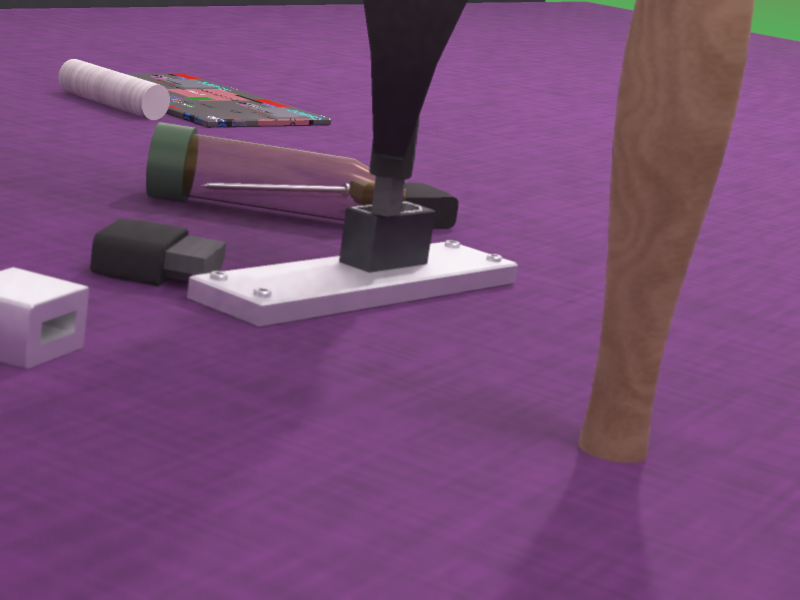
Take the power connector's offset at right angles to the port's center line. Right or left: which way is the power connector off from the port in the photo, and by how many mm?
Left, 1.2 mm

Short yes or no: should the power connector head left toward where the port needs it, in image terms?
No
